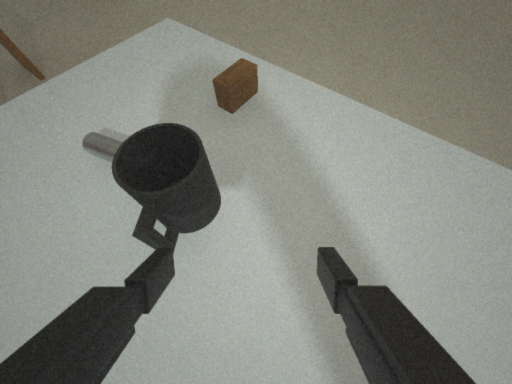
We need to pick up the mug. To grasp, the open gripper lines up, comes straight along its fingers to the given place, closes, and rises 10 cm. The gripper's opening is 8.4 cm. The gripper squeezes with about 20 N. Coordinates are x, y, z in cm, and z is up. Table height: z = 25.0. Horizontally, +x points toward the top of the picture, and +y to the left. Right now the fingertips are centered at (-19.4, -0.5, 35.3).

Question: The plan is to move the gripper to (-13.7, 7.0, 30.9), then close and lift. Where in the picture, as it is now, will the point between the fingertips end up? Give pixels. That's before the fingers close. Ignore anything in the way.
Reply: (166, 206)

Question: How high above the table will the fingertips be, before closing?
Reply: 5.9 cm

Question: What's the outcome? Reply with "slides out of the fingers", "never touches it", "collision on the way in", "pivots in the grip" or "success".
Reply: success

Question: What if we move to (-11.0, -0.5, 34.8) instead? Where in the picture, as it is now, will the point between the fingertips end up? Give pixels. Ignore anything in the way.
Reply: (248, 153)

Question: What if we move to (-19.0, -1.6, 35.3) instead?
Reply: (264, 253)

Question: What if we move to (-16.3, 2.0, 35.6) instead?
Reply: (207, 211)

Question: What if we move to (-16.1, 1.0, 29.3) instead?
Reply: (234, 237)
